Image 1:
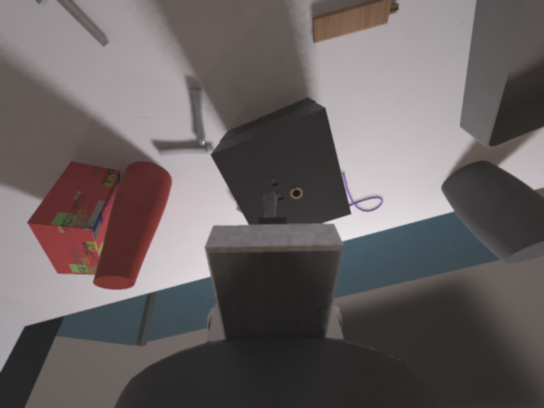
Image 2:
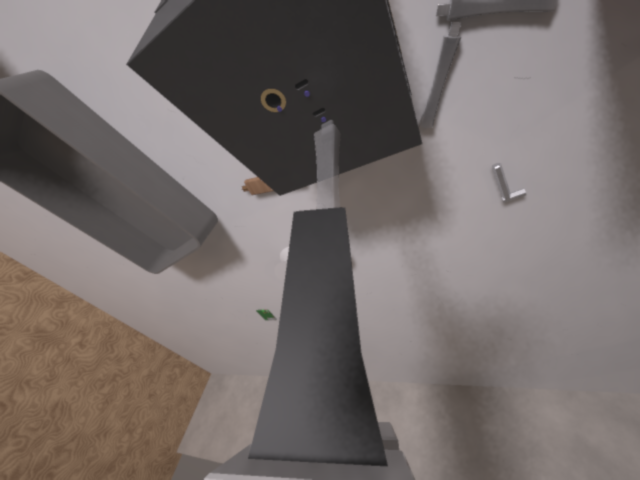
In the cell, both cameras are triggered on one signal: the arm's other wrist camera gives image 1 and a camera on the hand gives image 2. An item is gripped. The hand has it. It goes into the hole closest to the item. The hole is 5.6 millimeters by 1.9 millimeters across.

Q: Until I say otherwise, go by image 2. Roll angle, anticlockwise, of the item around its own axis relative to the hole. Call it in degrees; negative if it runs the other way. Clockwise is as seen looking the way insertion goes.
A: 3
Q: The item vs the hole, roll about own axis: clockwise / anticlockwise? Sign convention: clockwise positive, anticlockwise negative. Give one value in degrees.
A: -3
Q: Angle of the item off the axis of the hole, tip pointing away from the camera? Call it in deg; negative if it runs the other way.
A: 1
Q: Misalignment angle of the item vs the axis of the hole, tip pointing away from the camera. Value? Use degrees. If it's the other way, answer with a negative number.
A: 1
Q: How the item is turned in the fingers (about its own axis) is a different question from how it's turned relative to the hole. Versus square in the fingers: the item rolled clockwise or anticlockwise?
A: Anticlockwise
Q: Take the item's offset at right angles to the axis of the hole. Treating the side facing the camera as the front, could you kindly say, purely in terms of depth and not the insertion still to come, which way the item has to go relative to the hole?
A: Toward the back
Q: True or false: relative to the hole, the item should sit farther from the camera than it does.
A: True
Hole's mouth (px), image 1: (274, 184)
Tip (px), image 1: (270, 192)
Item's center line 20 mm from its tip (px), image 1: (270, 206)
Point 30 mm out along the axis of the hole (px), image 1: (275, 204)
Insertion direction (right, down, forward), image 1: [-0.01, -0.50, 0.86]
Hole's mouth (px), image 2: (319, 112)
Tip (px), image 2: (327, 123)
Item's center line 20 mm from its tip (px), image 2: (327, 161)
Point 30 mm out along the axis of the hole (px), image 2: (318, 167)
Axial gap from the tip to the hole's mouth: 9.4 mm
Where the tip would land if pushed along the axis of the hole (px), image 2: (327, 107)
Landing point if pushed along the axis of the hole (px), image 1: (270, 186)
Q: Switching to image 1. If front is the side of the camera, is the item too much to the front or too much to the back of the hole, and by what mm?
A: Too much to the back, 1.5 mm.
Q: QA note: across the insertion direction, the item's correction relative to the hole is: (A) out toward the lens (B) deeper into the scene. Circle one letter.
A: A
